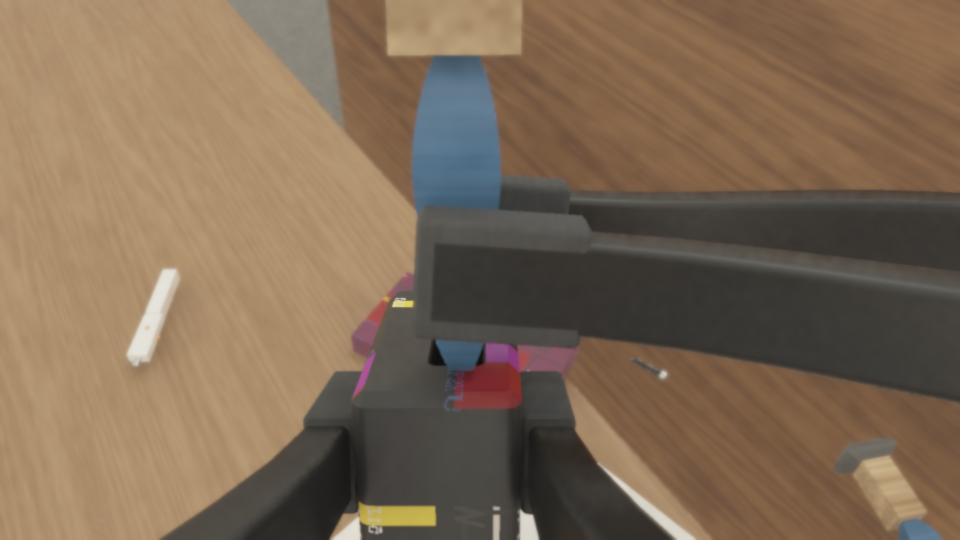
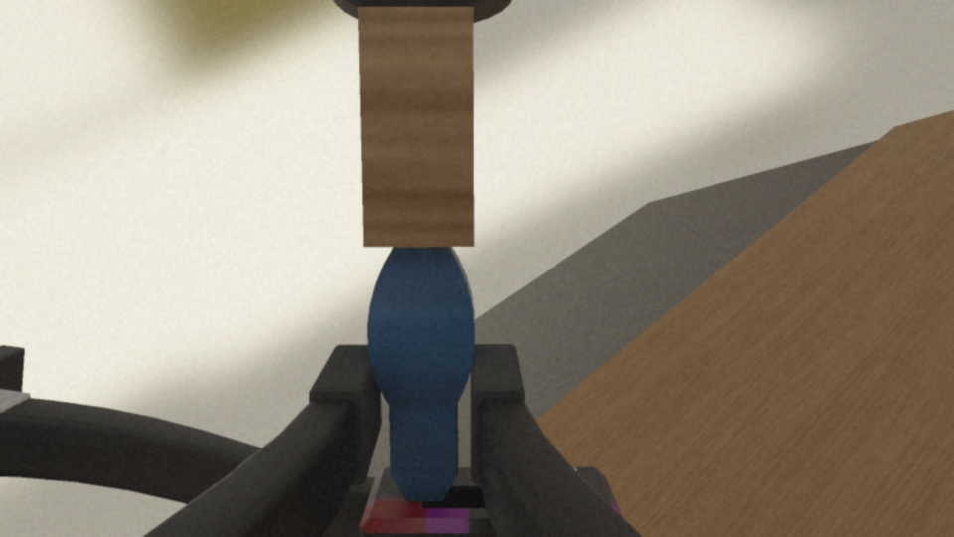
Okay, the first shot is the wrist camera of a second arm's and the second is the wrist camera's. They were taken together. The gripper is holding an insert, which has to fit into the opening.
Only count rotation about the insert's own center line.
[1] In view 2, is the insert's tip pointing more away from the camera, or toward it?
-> away
